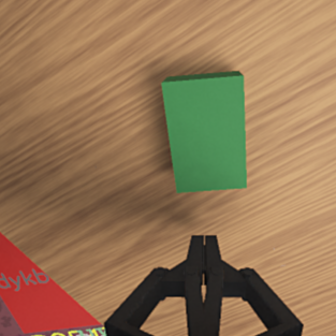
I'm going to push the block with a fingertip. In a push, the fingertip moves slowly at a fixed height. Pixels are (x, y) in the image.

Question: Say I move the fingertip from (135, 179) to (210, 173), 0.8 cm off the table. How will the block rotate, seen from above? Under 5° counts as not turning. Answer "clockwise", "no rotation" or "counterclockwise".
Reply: counterclockwise
